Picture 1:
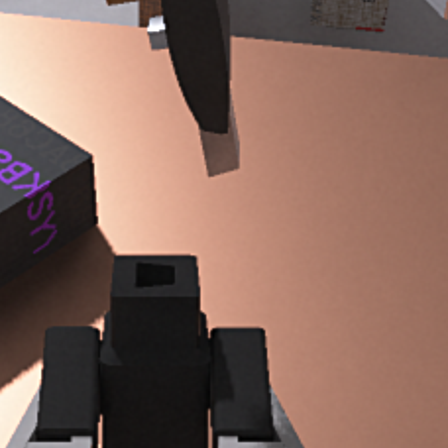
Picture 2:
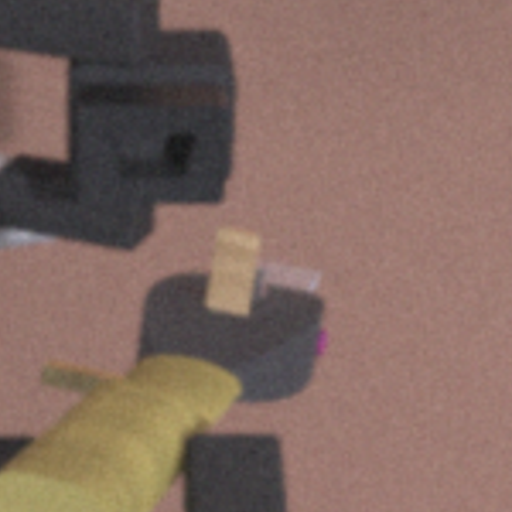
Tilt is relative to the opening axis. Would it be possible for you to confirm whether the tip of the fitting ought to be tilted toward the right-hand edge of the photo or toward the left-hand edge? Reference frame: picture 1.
It ought to be tilted toward the left-hand edge.
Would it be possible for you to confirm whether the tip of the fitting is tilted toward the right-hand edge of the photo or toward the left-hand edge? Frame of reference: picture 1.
It is tilted toward the right-hand edge.
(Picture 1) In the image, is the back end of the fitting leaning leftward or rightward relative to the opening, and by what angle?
Leftward, 11°
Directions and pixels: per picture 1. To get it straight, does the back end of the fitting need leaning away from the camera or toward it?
Away from the camera
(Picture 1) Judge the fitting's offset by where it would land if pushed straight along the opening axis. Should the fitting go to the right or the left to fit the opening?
It should go to the left.
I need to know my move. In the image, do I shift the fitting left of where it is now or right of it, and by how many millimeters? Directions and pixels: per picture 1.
Left of it, 9.1 mm
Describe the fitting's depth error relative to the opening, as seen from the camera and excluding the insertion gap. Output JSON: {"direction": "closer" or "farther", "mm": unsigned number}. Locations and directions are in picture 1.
{"direction": "farther", "mm": 13.7}
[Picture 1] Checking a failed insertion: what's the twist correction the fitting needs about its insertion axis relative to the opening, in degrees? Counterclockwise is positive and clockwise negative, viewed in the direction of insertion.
5°
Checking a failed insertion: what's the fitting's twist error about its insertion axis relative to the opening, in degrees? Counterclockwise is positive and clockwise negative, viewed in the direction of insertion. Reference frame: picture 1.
-5°
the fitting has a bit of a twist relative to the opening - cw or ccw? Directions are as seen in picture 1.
cw
